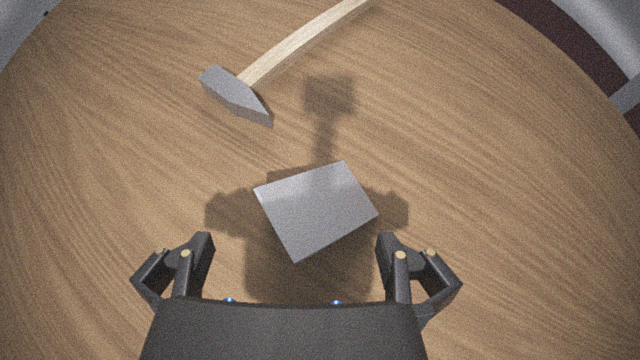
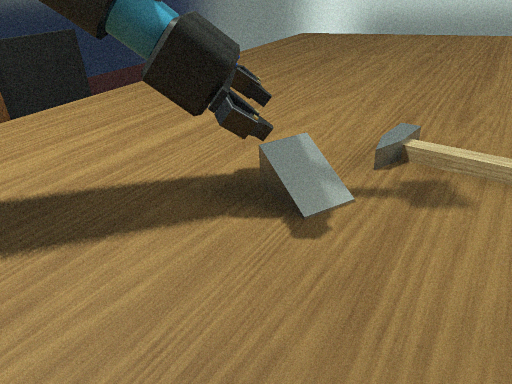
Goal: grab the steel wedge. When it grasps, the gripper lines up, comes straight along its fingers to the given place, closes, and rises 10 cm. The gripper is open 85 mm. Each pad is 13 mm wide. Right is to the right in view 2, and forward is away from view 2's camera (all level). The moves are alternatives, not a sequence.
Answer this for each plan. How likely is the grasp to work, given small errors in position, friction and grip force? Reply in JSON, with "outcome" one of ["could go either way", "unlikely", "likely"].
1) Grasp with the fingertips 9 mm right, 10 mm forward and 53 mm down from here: {"outcome": "unlikely"}
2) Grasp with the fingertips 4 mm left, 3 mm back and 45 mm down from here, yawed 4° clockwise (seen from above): {"outcome": "unlikely"}
